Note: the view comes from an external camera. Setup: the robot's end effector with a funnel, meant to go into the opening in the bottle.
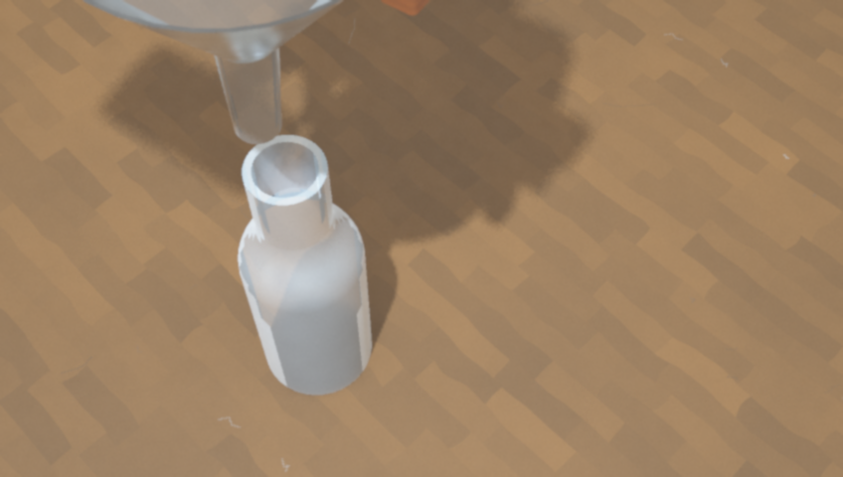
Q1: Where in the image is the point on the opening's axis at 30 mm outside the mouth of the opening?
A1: (269, 88)
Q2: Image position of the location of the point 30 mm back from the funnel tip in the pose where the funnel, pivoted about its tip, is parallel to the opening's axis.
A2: (236, 28)
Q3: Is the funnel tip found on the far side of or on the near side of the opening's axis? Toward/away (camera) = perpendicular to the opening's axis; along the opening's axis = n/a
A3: near side
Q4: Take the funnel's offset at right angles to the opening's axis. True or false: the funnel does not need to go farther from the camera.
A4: False
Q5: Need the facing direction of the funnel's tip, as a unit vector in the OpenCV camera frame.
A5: [-0.06, 0.48, 0.88]
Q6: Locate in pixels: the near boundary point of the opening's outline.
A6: (290, 196)
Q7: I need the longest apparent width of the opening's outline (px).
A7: 68 px
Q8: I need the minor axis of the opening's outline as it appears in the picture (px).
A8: 55 px
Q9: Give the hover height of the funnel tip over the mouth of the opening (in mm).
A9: 22.1 mm
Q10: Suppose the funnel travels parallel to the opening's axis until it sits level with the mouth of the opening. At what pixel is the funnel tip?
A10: (270, 181)
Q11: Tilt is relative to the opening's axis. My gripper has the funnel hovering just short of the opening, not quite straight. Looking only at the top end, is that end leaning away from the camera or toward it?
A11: Toward the camera.
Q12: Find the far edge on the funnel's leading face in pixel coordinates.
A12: (254, 105)
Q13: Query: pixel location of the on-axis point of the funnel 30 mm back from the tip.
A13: (243, 32)
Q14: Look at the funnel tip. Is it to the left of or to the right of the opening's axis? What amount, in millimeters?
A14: left, 3.9 mm
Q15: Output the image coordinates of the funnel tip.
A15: (257, 124)
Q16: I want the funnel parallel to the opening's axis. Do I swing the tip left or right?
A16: right
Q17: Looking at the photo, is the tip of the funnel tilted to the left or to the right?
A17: To the left.
